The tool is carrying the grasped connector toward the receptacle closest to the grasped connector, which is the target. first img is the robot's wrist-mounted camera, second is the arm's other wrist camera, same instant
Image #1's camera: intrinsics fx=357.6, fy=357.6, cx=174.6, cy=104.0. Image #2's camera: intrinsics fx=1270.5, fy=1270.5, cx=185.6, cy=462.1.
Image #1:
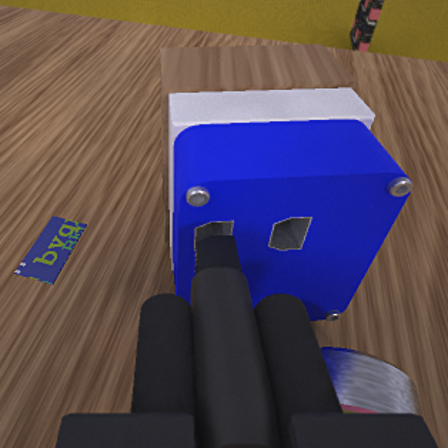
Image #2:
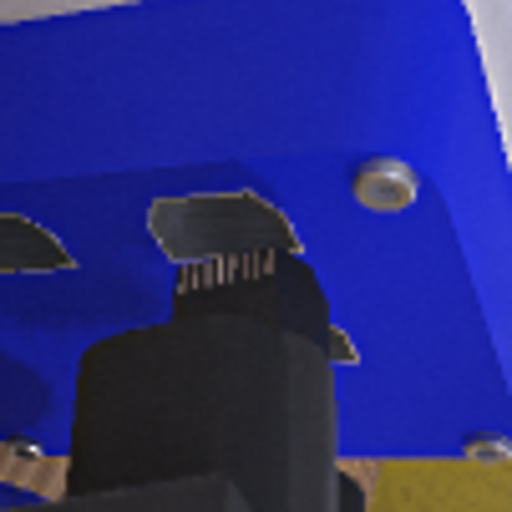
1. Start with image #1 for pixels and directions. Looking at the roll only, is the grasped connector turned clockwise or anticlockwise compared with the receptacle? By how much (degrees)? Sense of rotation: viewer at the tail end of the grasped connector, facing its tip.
0 degrees

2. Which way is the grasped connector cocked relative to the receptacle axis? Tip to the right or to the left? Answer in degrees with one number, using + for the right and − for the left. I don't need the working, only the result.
2

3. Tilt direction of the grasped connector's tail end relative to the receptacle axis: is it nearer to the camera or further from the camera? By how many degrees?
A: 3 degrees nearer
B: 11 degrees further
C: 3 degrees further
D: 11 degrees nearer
D

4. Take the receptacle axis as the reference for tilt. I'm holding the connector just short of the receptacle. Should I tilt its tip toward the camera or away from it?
Toward the camera.

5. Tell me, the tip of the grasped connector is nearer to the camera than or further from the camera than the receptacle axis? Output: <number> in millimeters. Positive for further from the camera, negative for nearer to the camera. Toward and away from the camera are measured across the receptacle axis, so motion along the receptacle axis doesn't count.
-5.8

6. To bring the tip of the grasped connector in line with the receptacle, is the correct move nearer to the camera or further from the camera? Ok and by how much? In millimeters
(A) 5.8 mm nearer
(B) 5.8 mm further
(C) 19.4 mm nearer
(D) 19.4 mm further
B
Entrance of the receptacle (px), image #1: [212, 238]
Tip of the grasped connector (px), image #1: [213, 255]
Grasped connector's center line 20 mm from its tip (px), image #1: [221, 319]
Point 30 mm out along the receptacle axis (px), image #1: [230, 338]
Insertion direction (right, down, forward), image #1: [-0.07, -0.56, 0.82]
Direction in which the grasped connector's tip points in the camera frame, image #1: [0.00, -0.40, 0.92]
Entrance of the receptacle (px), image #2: [218, 227]
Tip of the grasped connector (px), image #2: [243, 285]
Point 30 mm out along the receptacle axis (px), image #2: [169, 451]
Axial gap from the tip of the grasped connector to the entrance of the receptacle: 9.8 mm
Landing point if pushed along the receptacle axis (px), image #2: [258, 215]
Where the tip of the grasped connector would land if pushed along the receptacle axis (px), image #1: [209, 228]
